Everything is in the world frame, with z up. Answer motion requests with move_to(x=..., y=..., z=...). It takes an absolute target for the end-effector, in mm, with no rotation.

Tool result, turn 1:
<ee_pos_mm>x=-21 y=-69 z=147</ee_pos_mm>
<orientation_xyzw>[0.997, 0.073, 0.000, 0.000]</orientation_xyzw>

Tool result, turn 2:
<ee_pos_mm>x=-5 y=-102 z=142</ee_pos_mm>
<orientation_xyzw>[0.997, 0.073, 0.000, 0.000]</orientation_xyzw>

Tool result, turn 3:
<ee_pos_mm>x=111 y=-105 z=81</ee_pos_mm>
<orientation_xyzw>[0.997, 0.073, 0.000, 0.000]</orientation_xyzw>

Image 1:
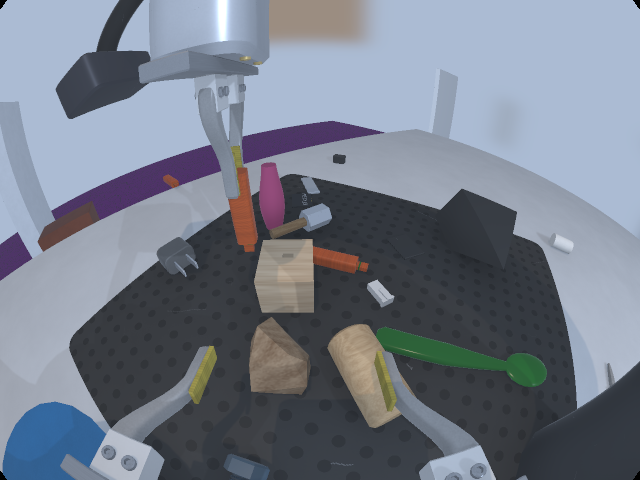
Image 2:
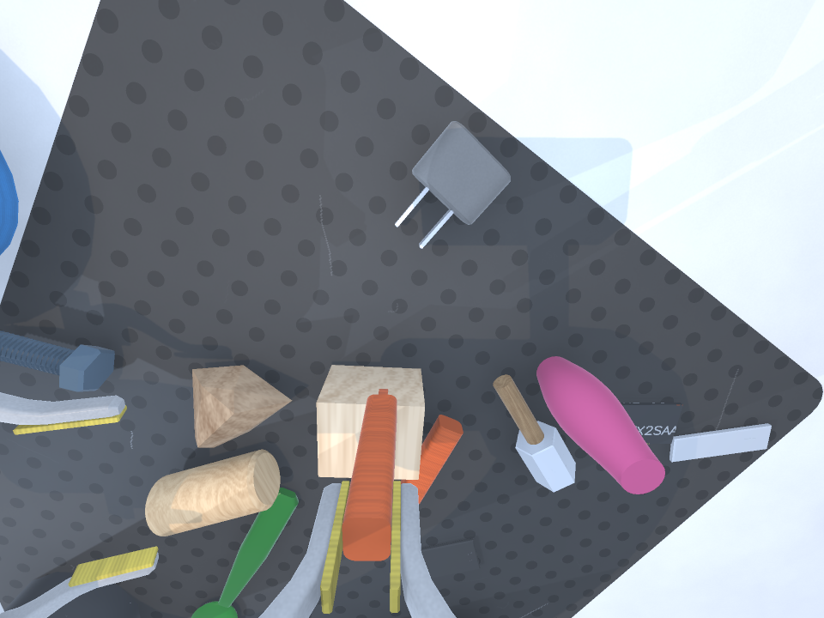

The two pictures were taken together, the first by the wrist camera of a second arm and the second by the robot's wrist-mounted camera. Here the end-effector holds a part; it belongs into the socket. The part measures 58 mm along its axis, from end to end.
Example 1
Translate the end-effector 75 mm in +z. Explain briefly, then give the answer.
Now at x=111 y=-105 z=81
Move by x=0 y=0 z=75
x: 111 + 0 = 111
y: -105 + 0 = -105
z: 81 + 75 = 156
Answer: move_to(x=111, y=-105, z=156)

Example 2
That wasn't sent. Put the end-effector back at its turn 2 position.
move_to(x=-5, y=-102, z=142)

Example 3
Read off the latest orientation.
[0.997, 0.073, 0.000, 0.000]
